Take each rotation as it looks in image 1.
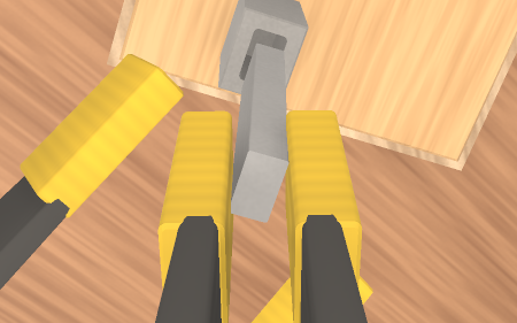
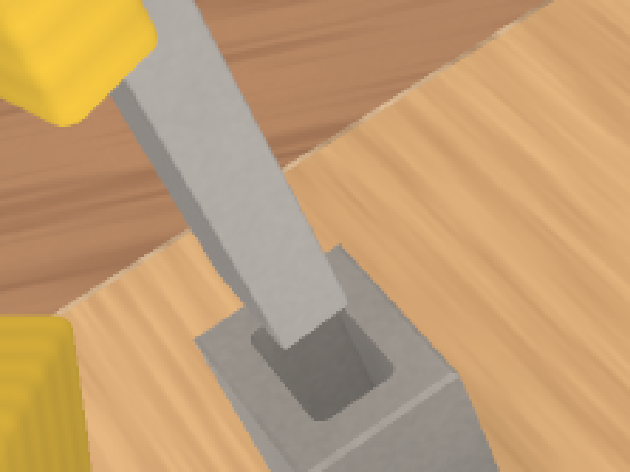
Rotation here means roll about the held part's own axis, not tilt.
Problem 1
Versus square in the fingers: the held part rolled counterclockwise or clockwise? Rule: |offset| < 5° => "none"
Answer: clockwise
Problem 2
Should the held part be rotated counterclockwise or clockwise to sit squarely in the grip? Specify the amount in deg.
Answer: counterclockwise, 18°
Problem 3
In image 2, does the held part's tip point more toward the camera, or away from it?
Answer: away
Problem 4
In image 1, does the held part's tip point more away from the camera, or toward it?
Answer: away
